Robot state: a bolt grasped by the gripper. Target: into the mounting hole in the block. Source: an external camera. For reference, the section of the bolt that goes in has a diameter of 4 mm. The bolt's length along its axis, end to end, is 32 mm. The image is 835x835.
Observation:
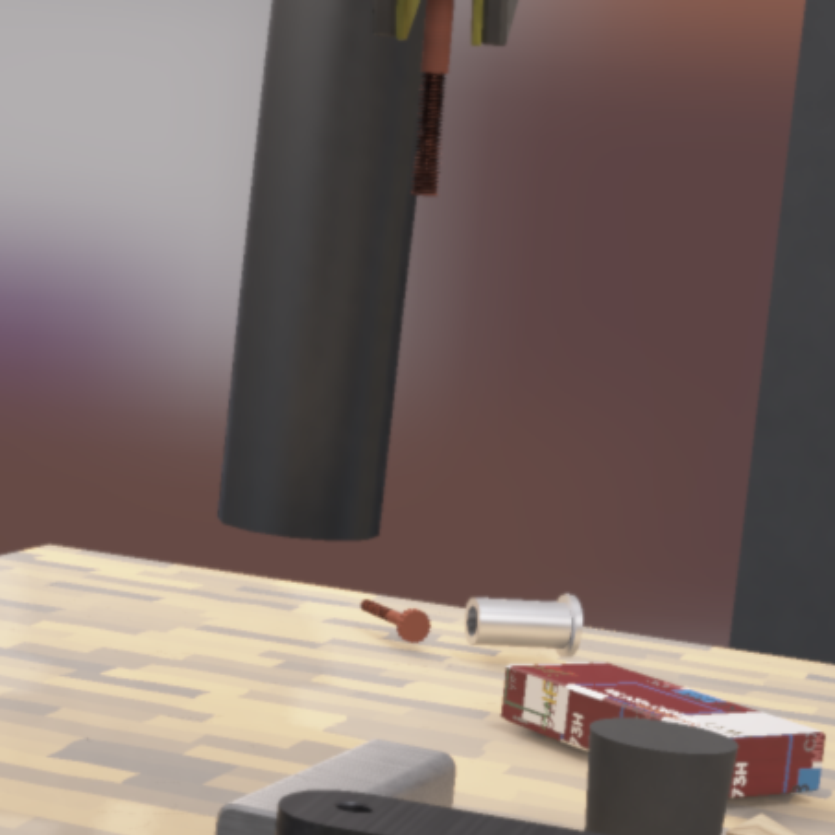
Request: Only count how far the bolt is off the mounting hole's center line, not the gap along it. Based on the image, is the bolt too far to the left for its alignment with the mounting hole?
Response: No

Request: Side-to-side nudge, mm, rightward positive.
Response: -0.9 mm

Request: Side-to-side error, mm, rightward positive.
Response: 0.9 mm

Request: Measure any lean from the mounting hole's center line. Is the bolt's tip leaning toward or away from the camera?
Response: It's leaning away from the camera.

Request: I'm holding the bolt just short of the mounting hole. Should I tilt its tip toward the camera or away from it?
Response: Toward the camera.

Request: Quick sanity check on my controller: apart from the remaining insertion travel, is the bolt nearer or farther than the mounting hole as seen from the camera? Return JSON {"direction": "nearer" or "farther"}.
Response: {"direction": "farther"}

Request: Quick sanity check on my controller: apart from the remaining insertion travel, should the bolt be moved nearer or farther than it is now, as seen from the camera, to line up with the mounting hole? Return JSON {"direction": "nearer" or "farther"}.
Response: {"direction": "nearer"}

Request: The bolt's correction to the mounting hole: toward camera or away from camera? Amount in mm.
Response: Toward camera, 5.2 mm.
